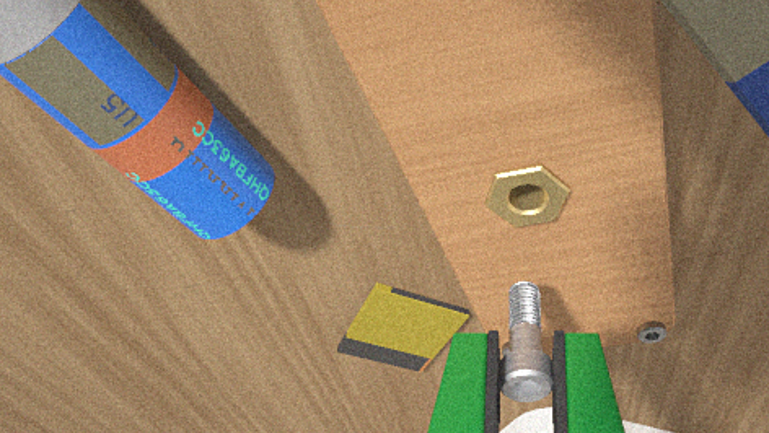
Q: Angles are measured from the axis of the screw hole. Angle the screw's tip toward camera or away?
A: toward
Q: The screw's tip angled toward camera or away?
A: away
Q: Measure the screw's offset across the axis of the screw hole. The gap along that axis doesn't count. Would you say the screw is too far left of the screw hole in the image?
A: Yes
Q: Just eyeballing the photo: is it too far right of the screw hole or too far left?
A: It's too far left.
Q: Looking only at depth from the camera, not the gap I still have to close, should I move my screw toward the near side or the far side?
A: Toward the near side.
